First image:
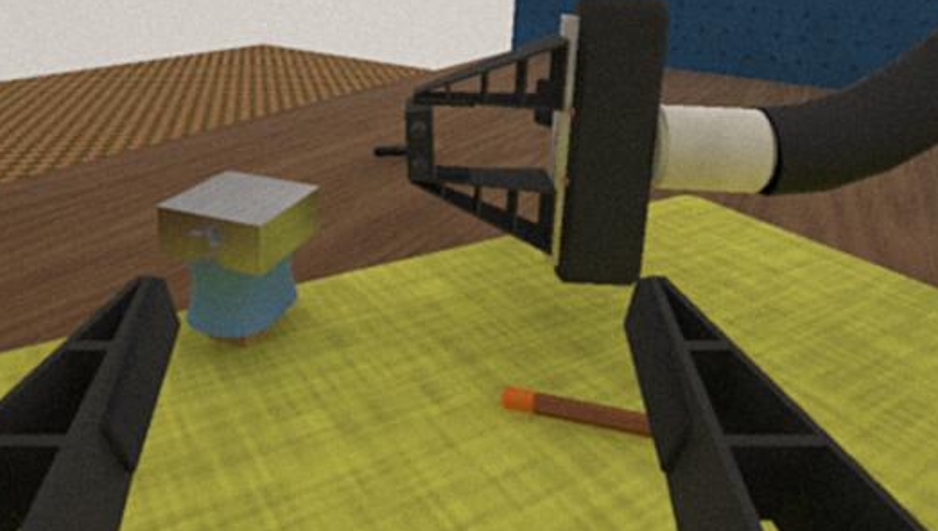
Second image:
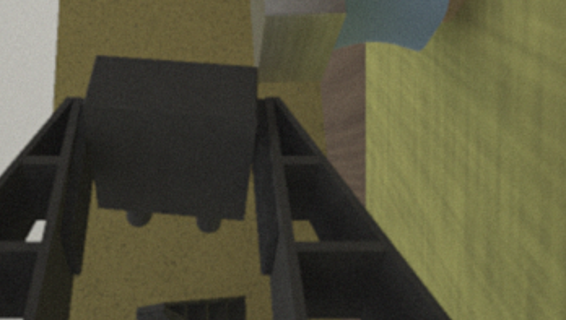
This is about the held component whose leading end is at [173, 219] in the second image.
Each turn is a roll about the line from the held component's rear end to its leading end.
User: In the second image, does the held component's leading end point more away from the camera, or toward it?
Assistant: Away

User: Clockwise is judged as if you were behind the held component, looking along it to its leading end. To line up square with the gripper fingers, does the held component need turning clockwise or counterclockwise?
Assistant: Counterclockwise

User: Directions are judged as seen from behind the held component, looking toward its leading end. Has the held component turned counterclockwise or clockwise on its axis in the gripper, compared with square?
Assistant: Clockwise

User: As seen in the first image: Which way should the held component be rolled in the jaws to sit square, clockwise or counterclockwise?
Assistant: Clockwise
